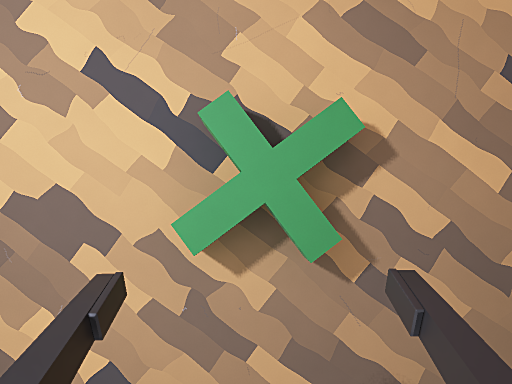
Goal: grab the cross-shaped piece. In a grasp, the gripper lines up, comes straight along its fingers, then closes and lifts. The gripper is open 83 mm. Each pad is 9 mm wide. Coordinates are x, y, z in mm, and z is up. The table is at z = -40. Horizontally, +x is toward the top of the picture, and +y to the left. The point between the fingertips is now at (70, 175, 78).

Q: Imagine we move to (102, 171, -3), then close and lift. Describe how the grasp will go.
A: The fingers miss it, and close on air.

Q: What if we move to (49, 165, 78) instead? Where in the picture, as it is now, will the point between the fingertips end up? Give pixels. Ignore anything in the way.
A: (285, 349)

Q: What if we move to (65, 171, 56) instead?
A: (266, 283)

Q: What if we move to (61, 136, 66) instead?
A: (364, 299)

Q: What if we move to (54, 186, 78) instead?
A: (218, 331)

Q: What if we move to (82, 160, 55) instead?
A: (293, 237)
